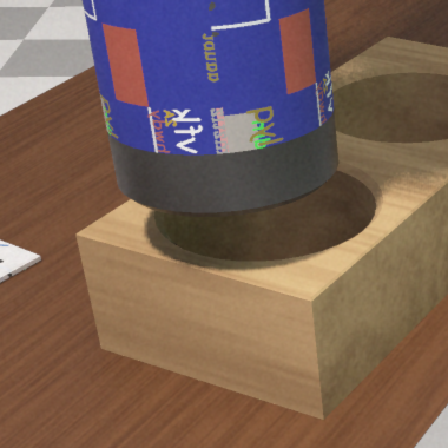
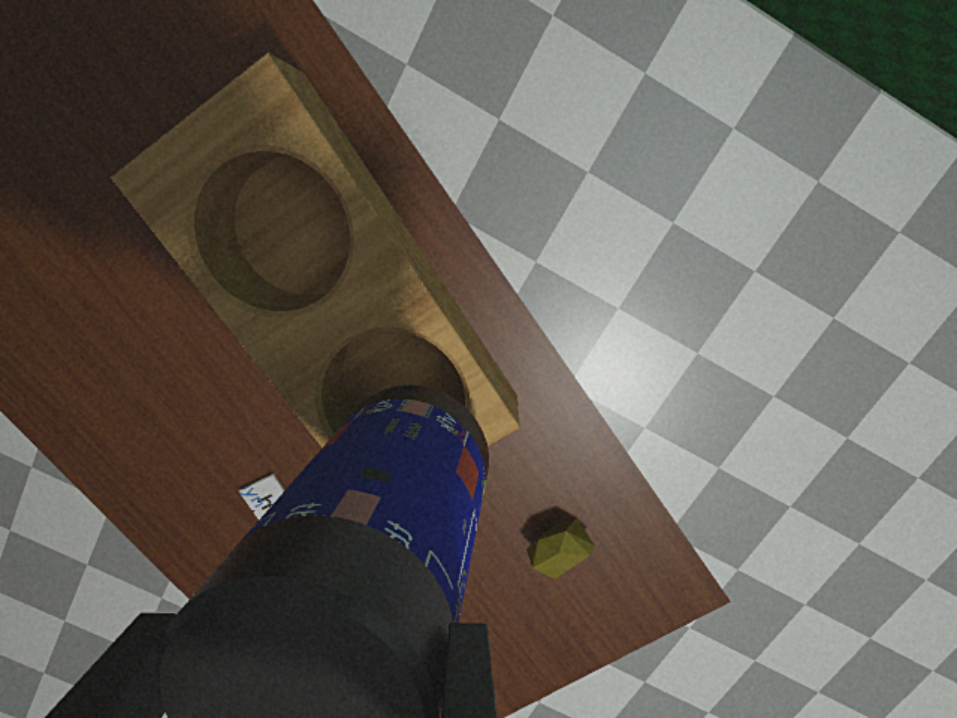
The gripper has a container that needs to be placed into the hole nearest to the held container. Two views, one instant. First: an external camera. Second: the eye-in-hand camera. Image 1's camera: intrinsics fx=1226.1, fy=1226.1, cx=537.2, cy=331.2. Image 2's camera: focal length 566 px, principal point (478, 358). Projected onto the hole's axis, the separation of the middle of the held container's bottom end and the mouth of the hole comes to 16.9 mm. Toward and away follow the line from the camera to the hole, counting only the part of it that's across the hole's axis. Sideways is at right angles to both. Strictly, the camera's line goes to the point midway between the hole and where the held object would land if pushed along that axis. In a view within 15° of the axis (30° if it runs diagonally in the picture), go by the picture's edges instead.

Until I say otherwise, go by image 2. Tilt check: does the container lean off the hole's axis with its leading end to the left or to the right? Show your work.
Leading end at (415, 453)
50 mm back along its center line: (378, 530)
If it were straight, that would be at (391, 534)
The difference has a component of 13.4 px to the left
At about 3.54 px/mm, that's 13.4 / 3.54 = 3.8 mm
Its tail end leans asin(3.8 / 50) = 4° that way, so its leading end points to the right
Answer: right
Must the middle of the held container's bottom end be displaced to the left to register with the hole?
yes
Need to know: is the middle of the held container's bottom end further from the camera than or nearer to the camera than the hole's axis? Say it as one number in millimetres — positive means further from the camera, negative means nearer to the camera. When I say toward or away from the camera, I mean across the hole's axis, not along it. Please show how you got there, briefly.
Image 2: leading end at (415, 453), hole at (392, 402)
Image 1: leading end at (230, 175), hole at (270, 203)
Let g be the gap along the axis, d the offset away from image 2's camera, and s the offset to the right in image 2
s ≈ 15.3 mm
In image 2 it looks 13.2 mm out along the axis: 0.41 g + 0.91 d - 0.08 s = 13.2
In image 1 it looks 8.0 mm out along the axis: 0.88 g + 0.02 d - 0.47 s = 8.0
Solving: g = 17.1 mm, d = 8.2 mm
Answer: 8.2
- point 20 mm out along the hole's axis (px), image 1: (262, 135)
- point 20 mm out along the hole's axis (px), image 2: (382, 423)
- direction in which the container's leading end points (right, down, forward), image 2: [0.11, -0.27, 0.96]
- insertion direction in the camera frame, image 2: [0.03, -0.29, 0.96]
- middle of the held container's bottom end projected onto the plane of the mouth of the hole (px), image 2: (421, 434)
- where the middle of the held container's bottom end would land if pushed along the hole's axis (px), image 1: (238, 233)
